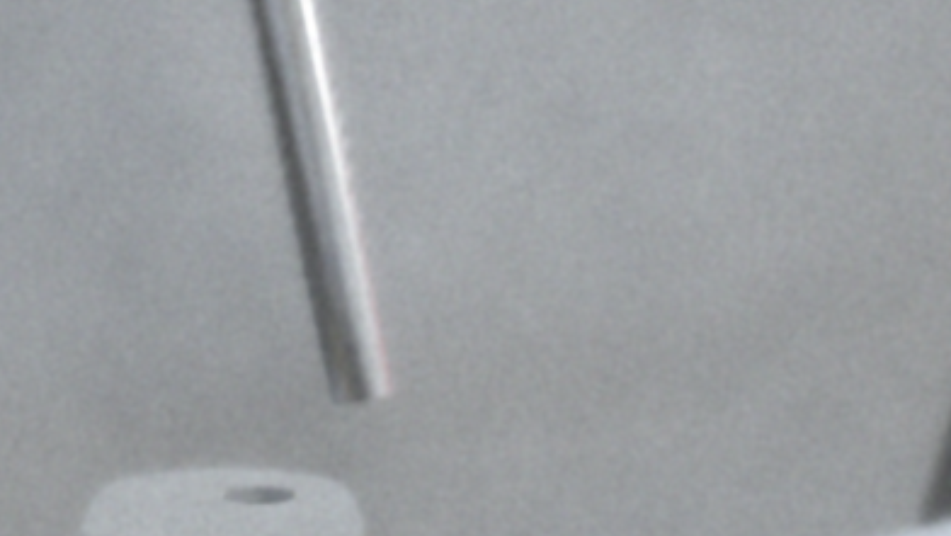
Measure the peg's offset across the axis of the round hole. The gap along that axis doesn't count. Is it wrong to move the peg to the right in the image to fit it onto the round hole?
Yes
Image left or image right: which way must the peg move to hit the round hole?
Image left
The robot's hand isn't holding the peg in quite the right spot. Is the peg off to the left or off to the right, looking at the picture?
It's off to the right.
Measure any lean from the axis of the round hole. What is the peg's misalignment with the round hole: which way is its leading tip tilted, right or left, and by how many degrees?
Right, 13 degrees
